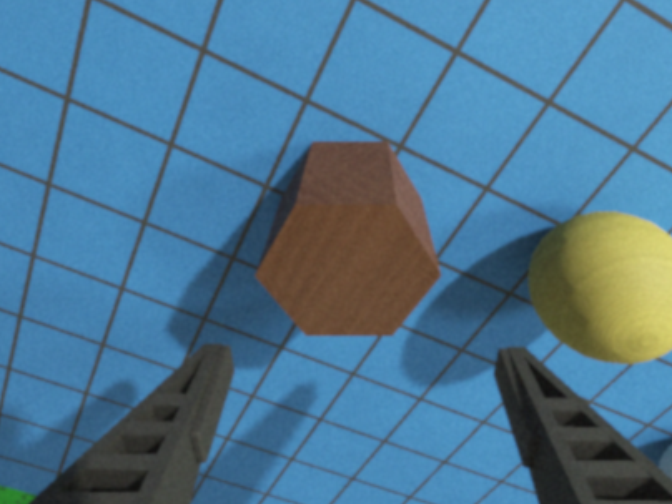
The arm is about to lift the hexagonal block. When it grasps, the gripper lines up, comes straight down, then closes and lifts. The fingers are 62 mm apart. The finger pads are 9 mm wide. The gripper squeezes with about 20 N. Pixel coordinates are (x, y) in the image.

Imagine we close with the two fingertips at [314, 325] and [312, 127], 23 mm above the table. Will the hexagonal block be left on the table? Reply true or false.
false
